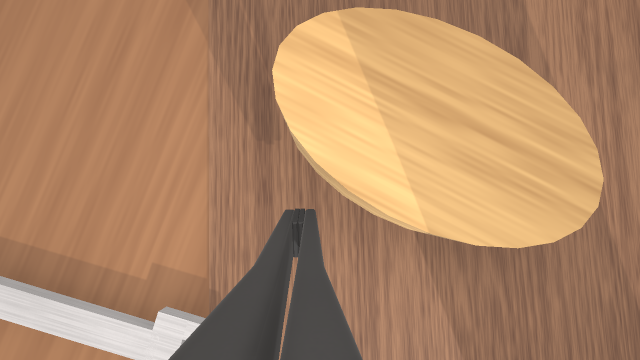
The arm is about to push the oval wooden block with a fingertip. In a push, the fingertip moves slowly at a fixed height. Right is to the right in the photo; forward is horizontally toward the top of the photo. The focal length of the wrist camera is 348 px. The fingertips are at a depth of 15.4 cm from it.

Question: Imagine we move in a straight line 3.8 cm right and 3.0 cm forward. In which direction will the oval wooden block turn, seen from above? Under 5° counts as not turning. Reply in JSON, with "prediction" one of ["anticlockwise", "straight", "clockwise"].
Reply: {"prediction": "straight"}

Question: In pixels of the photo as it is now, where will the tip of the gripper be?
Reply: (386, 157)

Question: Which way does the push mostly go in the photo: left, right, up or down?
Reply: right

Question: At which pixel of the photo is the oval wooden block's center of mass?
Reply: (420, 135)

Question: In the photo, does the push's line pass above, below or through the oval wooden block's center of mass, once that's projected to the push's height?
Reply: Through it

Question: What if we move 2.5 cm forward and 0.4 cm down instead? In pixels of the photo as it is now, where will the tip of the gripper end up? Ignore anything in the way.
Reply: (301, 167)

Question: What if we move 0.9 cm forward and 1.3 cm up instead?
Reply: (298, 203)
